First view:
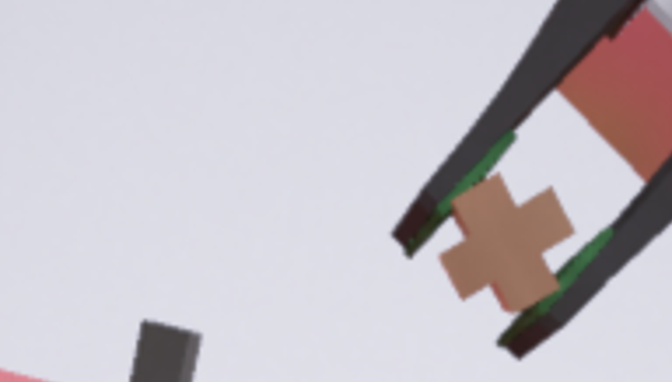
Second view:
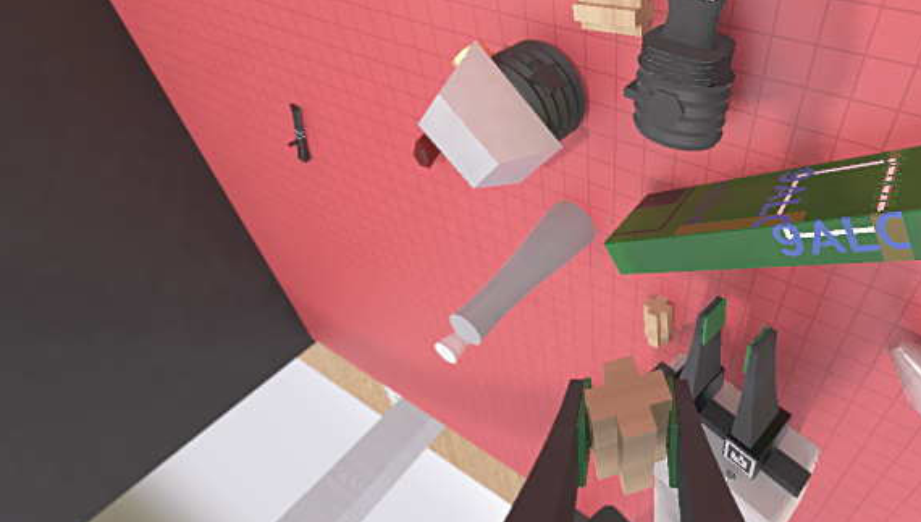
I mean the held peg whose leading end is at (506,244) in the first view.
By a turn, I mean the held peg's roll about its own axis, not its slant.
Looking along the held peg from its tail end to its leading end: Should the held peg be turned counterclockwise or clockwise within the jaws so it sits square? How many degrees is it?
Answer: clockwise, 17°
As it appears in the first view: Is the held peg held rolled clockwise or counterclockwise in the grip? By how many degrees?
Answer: clockwise, 17°
